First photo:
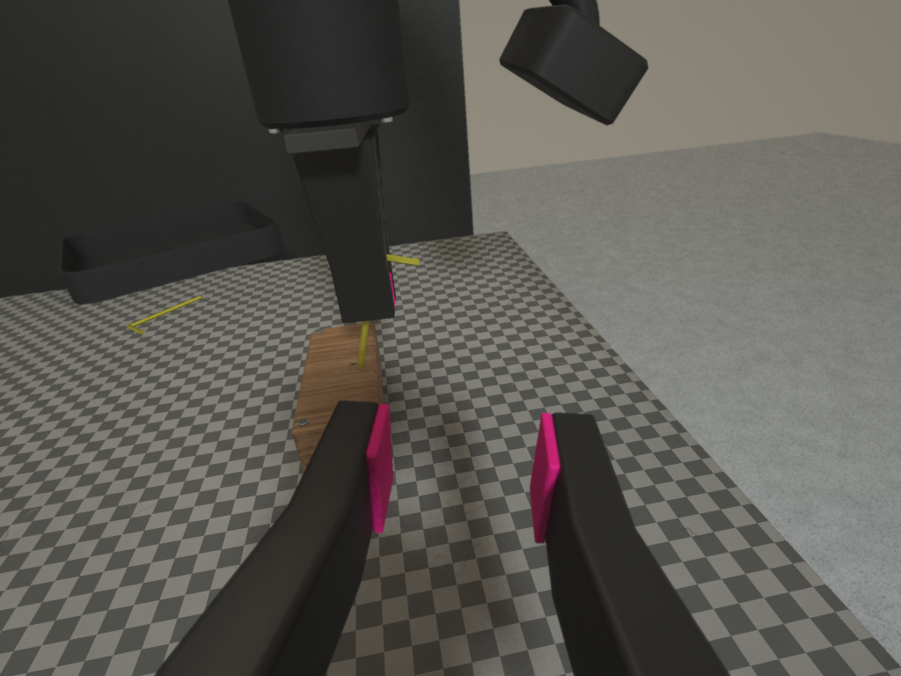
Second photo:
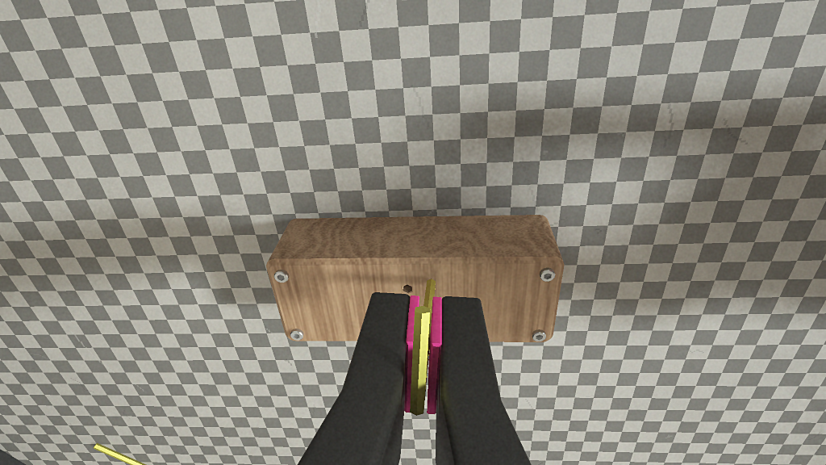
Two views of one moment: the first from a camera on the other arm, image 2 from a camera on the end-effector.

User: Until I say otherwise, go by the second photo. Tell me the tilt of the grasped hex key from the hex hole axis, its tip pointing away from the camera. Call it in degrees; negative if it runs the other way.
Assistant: +15

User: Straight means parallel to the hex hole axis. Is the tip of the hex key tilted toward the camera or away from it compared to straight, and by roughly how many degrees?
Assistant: Away from the camera, 15°

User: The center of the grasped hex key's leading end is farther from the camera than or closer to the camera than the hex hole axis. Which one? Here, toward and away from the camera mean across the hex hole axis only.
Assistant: closer

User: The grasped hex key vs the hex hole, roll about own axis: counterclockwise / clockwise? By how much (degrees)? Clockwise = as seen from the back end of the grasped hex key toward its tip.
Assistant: Unclear from this view: probably between 20° clockwise and 11° counterclockwise. I'd look again from closer, or from another side.

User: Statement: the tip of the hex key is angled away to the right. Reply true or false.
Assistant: true

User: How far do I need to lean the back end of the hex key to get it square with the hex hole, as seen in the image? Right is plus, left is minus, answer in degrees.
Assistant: 2°

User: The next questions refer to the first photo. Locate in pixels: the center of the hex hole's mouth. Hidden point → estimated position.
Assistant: (353, 363)

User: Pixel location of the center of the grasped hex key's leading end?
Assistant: (360, 367)

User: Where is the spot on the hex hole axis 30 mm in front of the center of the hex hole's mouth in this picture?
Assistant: (342, 311)

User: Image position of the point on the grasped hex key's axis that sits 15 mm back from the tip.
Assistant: (363, 341)

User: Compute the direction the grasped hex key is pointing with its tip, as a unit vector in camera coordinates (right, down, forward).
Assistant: [-0.18, 0.88, 0.43]

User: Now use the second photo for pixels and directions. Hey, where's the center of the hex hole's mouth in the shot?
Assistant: (407, 289)

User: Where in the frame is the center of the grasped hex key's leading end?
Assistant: (431, 282)

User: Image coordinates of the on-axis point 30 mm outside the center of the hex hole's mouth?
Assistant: (399, 359)

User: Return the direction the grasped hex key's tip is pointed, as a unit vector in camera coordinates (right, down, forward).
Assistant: [0.08, -0.30, 0.95]

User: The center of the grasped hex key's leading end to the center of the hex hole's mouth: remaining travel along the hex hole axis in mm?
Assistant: 1.6 mm

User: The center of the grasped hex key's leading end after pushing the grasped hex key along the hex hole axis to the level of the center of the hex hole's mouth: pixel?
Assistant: (431, 279)

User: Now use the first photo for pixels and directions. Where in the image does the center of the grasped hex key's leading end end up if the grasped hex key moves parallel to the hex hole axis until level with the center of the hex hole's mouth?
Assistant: (360, 370)

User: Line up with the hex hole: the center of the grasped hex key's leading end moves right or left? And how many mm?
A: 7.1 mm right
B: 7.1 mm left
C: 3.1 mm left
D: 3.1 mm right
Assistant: C

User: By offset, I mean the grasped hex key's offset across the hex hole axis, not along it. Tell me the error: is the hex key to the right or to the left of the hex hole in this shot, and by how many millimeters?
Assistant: To the right, 3.1 millimeters
